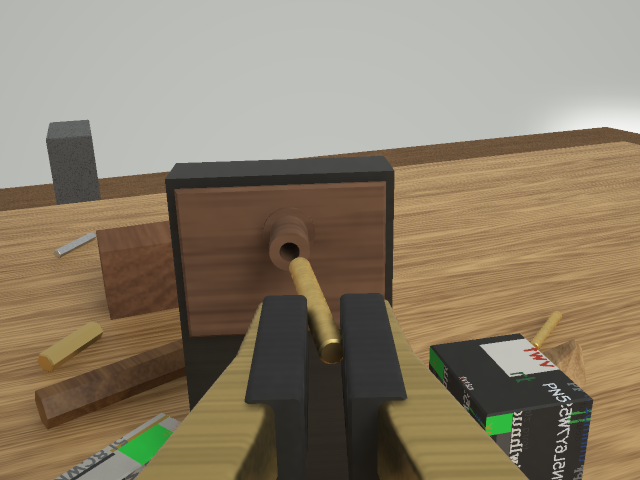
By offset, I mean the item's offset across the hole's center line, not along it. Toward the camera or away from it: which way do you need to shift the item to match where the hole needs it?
Away
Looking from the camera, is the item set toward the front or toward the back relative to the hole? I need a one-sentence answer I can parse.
It is set toward the front.
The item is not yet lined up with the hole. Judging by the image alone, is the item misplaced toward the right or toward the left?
Toward the right
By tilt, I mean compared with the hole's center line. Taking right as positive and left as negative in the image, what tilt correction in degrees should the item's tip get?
7°
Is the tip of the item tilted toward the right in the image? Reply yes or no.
no
